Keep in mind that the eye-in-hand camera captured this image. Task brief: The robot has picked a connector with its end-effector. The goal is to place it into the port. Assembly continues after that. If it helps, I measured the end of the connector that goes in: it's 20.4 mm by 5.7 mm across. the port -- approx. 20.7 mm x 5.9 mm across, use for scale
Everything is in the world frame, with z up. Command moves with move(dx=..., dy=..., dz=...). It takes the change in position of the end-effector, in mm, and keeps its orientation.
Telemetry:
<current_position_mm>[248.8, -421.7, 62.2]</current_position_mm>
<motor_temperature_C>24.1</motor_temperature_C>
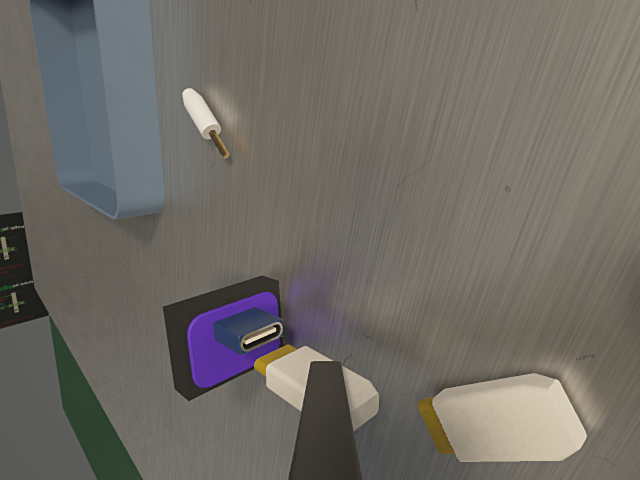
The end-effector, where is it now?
[248.8, -421.7, 62.2]
